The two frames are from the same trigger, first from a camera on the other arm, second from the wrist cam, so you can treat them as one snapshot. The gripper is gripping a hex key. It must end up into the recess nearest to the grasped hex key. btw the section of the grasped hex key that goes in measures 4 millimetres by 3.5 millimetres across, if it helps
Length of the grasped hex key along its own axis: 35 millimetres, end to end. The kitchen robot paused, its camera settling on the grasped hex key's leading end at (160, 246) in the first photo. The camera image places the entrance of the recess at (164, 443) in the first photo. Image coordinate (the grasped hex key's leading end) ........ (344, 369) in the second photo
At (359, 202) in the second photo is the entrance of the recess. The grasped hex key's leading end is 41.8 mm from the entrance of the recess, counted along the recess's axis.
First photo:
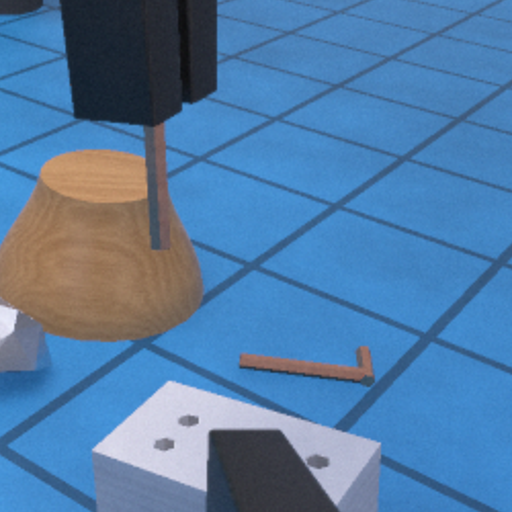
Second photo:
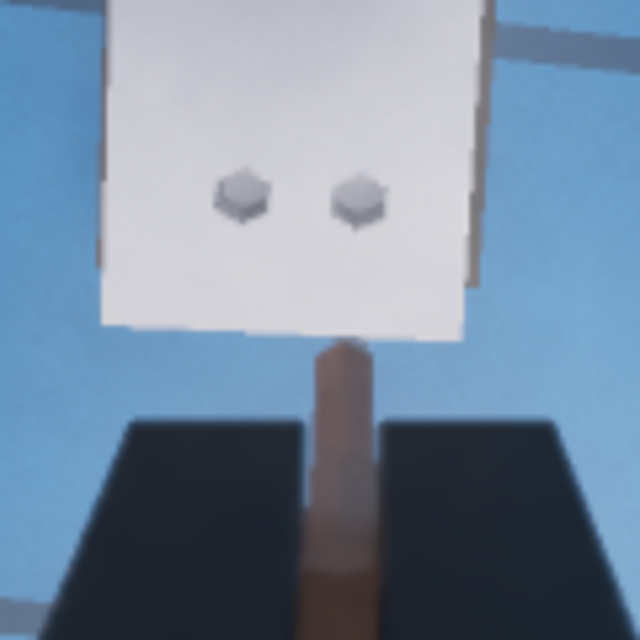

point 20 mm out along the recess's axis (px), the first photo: (159, 354)
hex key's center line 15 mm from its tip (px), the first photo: (156, 166)
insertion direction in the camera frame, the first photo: [0.09, 0.90, 0.43]
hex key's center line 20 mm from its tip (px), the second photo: (342, 495)
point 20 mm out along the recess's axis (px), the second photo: (359, 278)
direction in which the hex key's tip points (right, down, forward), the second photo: [0.00, -0.20, 0.98]
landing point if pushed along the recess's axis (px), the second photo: (346, 189)
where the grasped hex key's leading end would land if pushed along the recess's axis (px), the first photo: (171, 442)

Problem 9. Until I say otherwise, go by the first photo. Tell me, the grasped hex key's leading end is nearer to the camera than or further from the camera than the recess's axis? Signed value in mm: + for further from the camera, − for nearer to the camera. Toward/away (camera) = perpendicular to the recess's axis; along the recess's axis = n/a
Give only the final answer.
0.3

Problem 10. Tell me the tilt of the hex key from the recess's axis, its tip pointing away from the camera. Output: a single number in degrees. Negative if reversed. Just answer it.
0

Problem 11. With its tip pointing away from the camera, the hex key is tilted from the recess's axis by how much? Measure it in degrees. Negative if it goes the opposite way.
0

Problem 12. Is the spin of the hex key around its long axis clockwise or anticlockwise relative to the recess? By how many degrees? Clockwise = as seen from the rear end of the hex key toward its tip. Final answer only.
anticlockwise, 3°
